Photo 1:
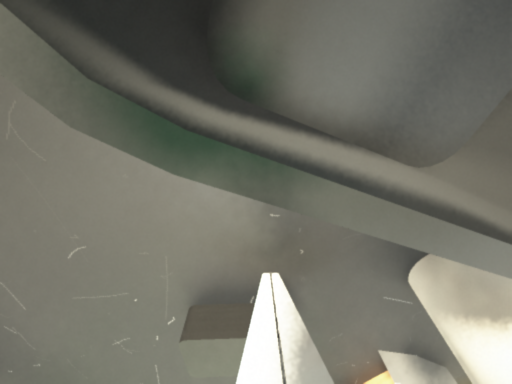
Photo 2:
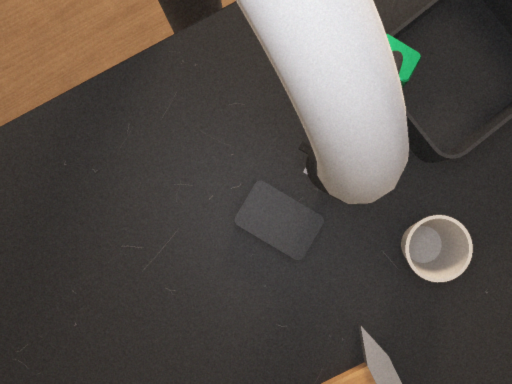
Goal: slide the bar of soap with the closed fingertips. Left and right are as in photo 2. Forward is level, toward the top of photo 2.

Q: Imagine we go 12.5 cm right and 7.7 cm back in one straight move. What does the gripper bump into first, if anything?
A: The cup
